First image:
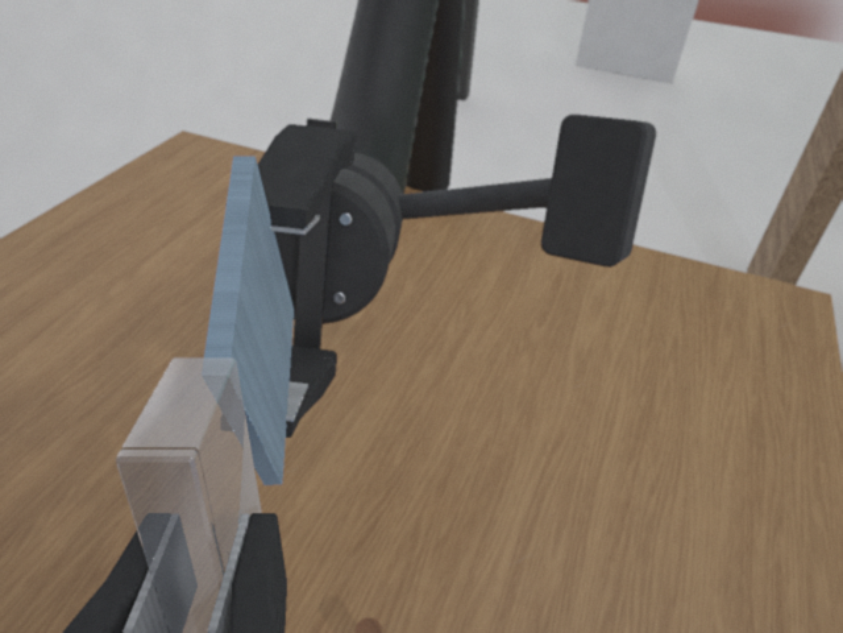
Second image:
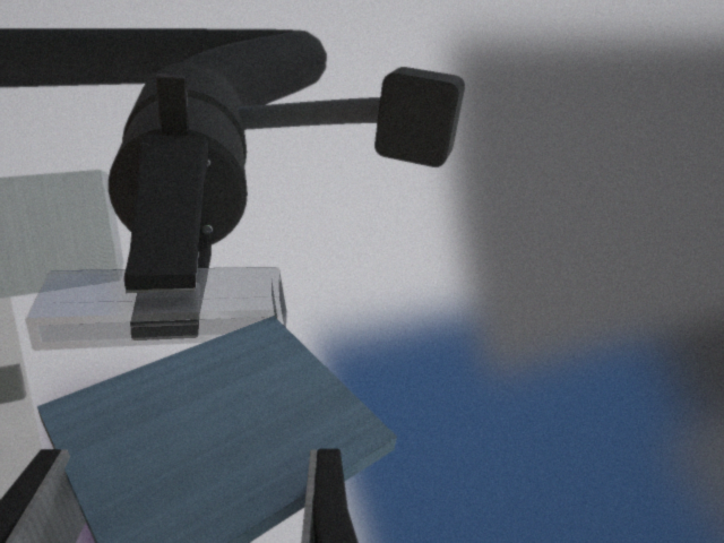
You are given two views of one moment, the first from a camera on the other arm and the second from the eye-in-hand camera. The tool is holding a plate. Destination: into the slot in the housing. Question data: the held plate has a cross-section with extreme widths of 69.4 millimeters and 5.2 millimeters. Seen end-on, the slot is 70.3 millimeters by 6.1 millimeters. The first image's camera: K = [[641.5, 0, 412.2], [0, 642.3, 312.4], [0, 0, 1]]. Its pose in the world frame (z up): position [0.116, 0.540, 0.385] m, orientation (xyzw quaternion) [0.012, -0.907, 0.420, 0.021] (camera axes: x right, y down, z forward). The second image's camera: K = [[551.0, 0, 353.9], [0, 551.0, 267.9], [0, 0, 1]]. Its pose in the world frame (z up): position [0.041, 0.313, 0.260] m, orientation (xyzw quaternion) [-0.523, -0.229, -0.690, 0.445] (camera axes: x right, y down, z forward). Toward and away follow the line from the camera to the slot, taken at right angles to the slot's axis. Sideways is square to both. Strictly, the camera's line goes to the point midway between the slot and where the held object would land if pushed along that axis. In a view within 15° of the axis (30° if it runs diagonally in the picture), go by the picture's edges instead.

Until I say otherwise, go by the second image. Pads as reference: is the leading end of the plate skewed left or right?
Left
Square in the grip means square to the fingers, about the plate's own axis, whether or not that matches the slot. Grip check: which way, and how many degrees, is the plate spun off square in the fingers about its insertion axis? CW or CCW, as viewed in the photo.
CW 9°
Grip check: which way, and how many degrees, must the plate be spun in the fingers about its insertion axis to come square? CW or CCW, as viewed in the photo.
CCW 9°
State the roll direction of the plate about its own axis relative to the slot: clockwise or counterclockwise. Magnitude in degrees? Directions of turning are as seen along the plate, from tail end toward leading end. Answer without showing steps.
Counterclockwise, 1°
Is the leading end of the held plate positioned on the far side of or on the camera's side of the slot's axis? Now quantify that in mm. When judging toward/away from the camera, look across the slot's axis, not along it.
Camera's side, 1.1 mm
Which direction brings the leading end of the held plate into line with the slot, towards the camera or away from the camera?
Away
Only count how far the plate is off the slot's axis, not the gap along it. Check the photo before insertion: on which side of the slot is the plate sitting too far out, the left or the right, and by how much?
The right, 3.1 mm
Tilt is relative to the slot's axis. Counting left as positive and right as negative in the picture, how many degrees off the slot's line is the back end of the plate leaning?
-28°
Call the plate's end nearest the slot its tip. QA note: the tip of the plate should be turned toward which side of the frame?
Right
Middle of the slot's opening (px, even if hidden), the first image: (232, 503)
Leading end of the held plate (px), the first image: (249, 441)
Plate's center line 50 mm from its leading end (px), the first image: (266, 270)
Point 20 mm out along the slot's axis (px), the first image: (251, 441)
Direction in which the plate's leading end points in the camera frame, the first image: [0.04, 0.85, -0.53]
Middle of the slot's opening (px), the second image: (164, 329)
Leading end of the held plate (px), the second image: (170, 361)
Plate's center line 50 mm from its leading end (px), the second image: (262, 486)
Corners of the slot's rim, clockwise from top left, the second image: (38, 325), (277, 316), (276, 332), (41, 342)
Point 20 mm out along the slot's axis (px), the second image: (158, 372)
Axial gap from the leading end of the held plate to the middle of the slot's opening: 16.4 mm
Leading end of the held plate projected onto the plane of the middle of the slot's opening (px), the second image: (174, 327)
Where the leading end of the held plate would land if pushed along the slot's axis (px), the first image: (232, 492)
